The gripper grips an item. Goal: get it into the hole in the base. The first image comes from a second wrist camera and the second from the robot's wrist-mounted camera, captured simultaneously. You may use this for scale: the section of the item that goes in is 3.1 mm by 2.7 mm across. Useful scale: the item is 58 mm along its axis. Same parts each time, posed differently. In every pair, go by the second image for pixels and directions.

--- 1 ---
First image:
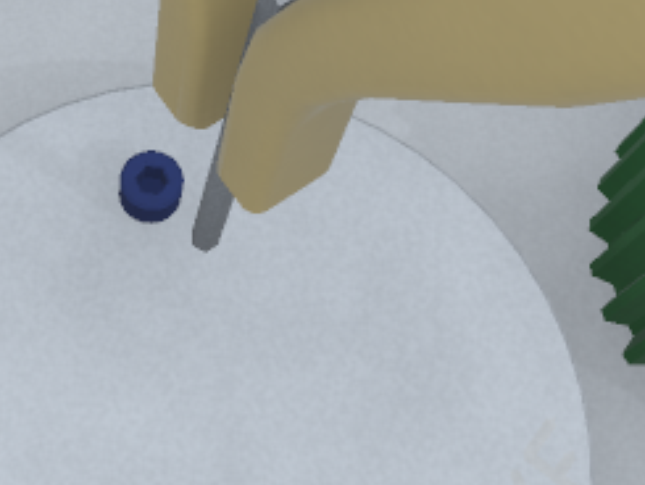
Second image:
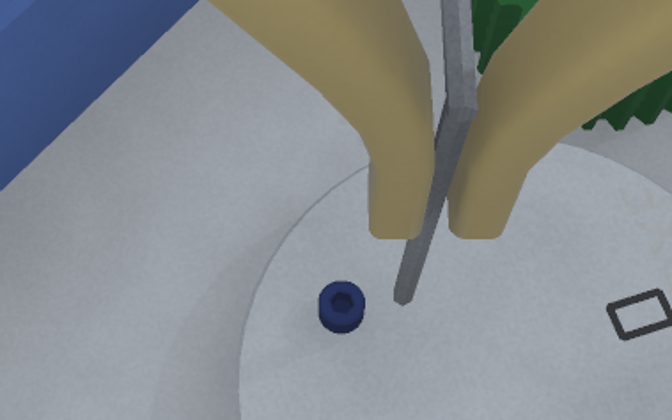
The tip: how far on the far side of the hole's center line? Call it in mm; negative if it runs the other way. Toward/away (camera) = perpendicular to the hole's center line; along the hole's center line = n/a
+2.2

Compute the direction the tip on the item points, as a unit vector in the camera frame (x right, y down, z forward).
[-0.02, 0.36, 0.93]

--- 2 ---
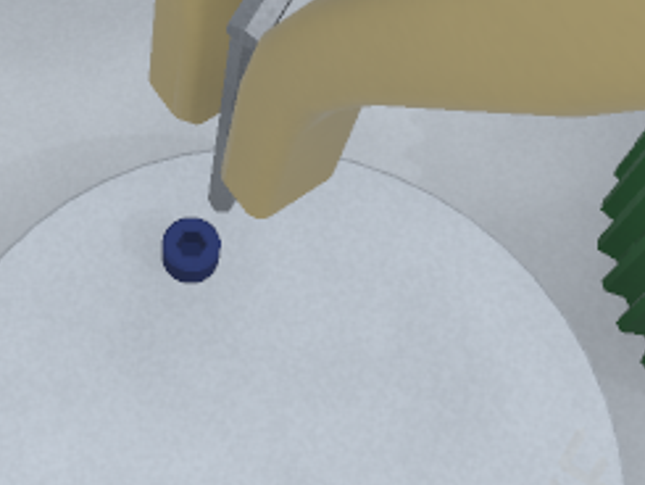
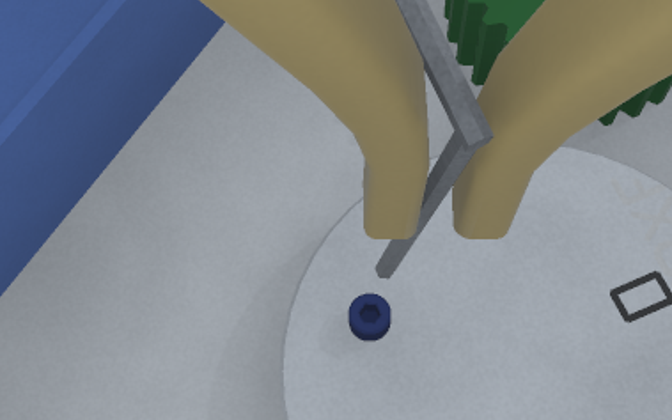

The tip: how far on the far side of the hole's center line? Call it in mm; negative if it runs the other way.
+2.0

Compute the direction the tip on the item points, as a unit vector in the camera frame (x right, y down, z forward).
[-0.08, 0.24, 0.97]

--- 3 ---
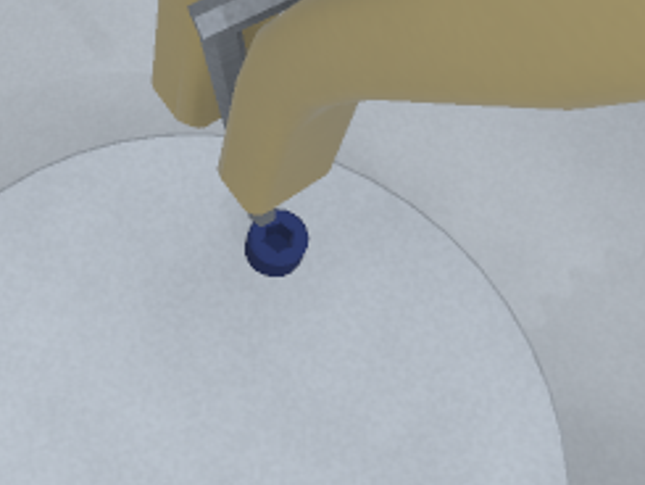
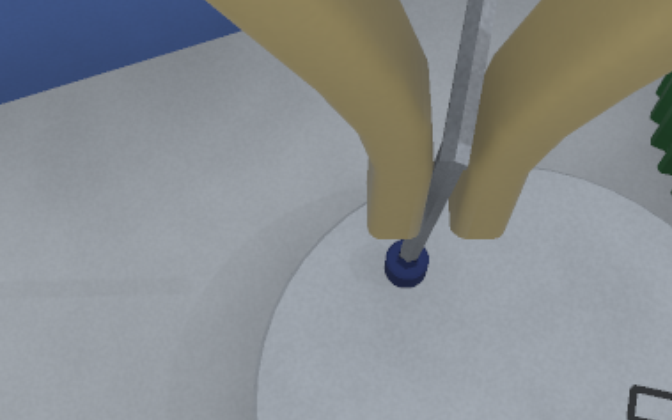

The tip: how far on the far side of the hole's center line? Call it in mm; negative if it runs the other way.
-3.5

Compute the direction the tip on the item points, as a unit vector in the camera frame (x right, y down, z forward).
[0.02, 0.16, 0.99]

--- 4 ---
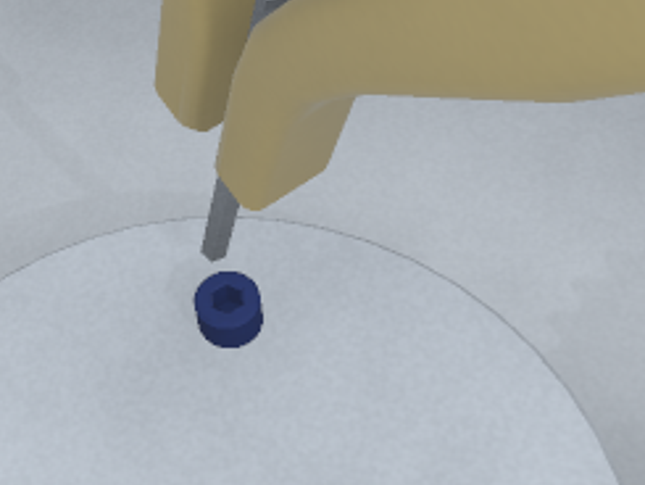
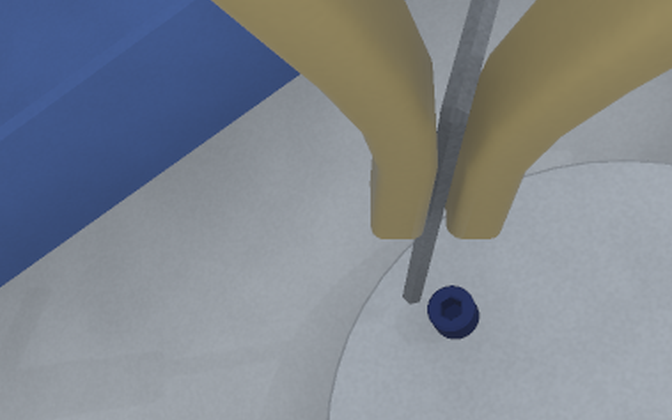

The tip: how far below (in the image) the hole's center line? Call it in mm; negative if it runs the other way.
-2.3

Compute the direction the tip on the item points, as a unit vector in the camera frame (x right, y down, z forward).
[0.01, 0.36, 0.93]

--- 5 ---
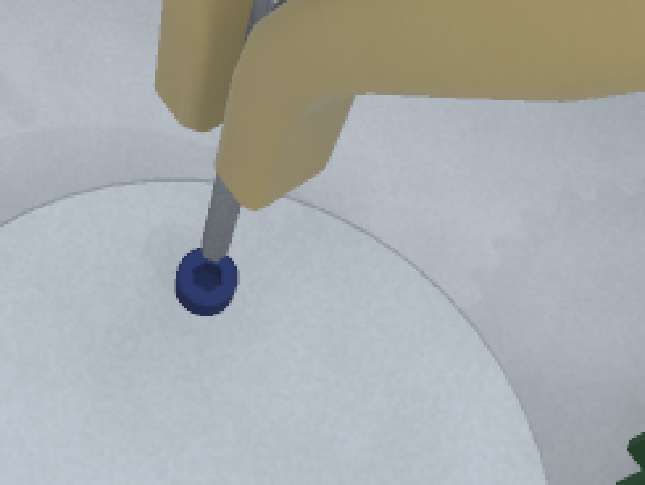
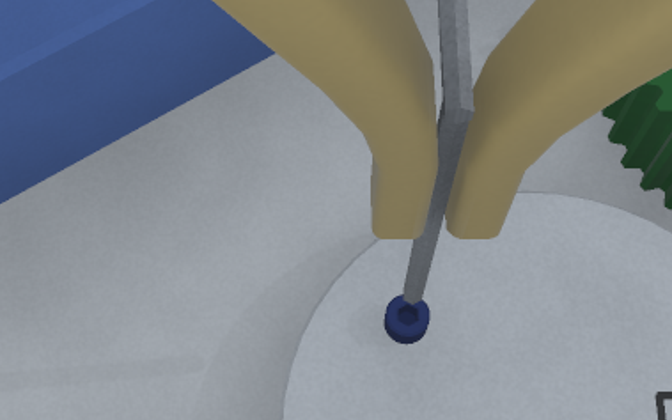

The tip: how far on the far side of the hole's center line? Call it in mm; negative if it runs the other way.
0.0

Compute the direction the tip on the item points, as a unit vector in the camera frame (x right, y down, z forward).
[0.01, 0.36, 0.93]

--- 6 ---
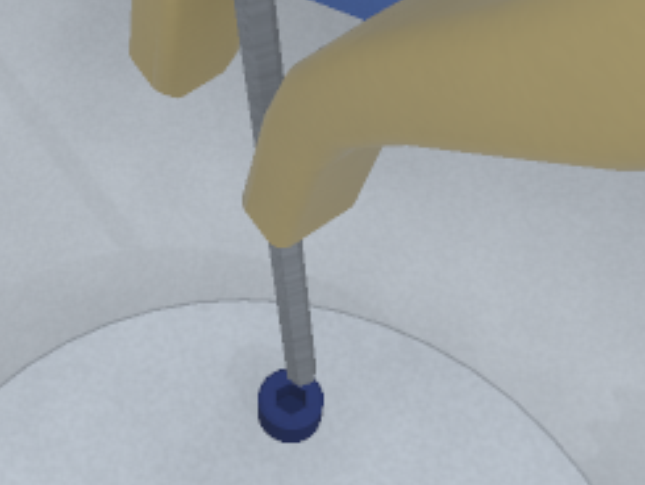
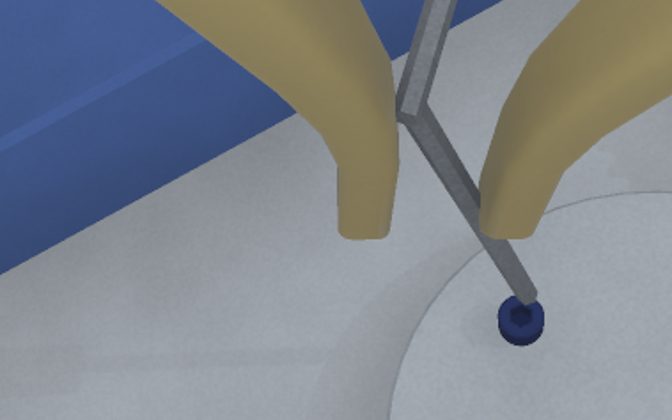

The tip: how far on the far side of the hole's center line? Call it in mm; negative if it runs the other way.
+0.3

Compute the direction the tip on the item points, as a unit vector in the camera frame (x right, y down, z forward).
[0.38, 0.36, 0.85]
